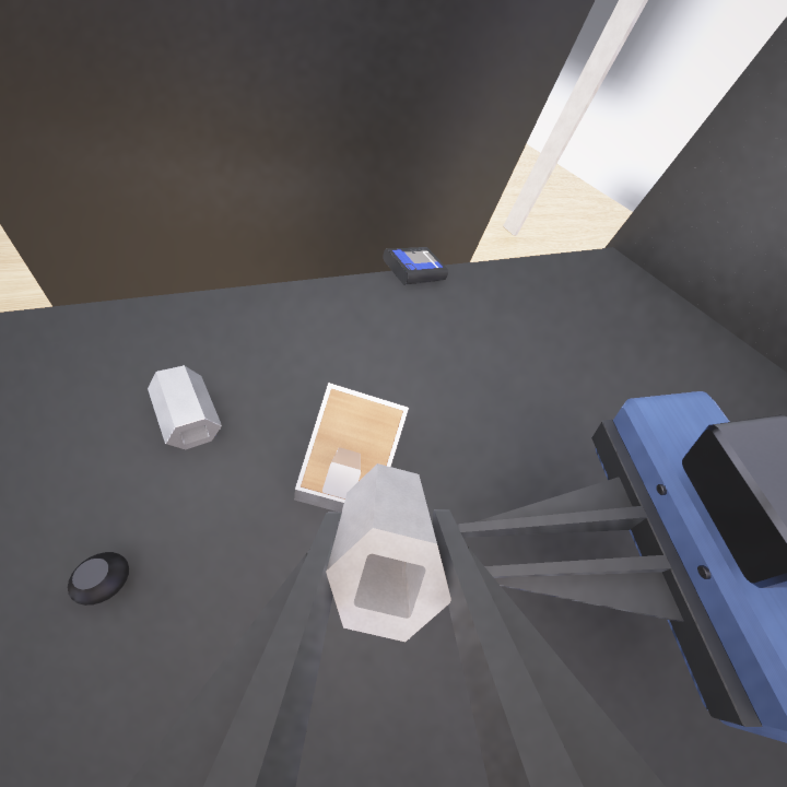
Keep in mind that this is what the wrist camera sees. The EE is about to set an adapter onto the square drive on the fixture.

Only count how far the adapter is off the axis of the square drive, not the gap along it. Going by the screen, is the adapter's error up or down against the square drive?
The error is down on the screen.
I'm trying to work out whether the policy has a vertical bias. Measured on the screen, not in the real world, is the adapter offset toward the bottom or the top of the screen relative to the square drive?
Bottom
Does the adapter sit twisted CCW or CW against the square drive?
It sits twisted 2° CCW.
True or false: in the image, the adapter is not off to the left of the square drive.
True
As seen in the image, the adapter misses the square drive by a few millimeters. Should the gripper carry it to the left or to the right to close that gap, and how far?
To the left, 16.7 mm
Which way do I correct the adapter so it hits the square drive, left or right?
left
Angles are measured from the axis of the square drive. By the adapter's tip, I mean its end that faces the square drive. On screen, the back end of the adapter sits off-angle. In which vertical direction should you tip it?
Up
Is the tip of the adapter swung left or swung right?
It's swung right.
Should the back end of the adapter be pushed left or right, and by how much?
Right, 4°
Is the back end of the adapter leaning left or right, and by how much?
Left, 4°
